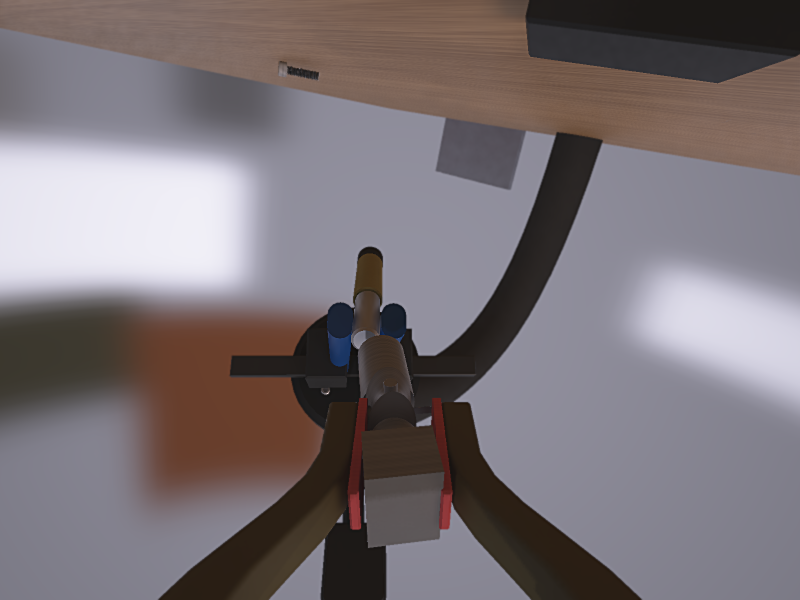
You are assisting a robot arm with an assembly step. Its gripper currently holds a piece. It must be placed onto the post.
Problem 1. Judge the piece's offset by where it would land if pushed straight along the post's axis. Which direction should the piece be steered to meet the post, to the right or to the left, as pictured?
It should be steered to the left.
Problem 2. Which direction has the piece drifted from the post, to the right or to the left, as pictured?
It has drifted to the right.
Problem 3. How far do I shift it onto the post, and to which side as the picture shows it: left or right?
5.1 mm to the left
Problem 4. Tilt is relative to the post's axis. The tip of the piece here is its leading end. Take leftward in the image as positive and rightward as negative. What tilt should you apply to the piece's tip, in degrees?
-5.2°
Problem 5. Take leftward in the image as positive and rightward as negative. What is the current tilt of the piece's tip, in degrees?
5.2°
